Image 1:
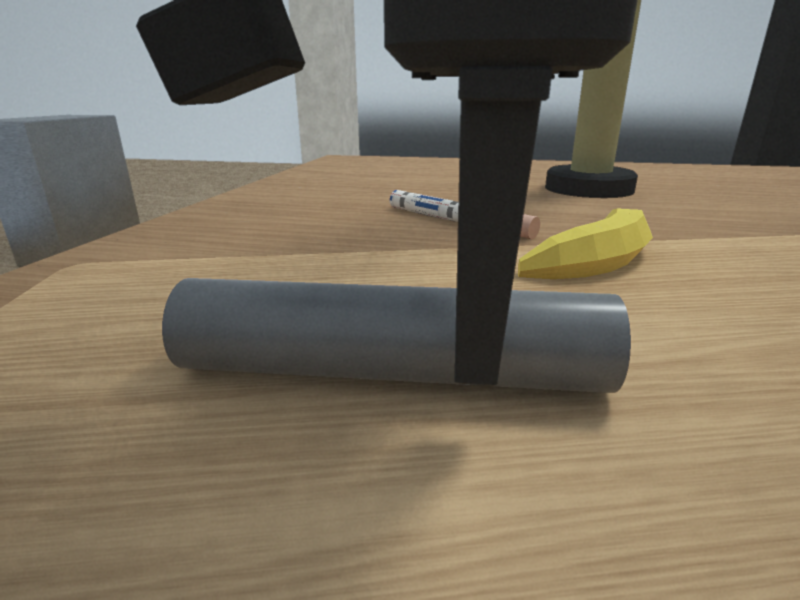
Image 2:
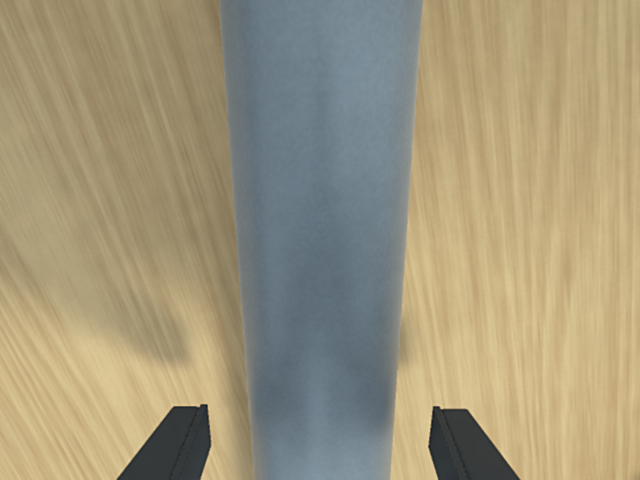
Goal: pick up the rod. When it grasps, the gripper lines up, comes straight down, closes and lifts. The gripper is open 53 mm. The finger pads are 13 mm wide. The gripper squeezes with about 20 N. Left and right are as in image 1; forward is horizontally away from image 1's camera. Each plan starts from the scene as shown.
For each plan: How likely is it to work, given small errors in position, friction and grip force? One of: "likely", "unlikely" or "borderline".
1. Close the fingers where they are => likely
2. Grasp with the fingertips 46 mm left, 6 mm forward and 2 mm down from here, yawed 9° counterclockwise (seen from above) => likely
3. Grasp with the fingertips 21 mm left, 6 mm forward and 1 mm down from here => likely
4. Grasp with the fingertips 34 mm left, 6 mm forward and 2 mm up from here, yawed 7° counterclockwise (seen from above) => borderline
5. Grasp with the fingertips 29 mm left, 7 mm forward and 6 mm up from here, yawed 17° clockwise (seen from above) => unlikely
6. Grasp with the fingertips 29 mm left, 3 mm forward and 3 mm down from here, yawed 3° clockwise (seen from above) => likely
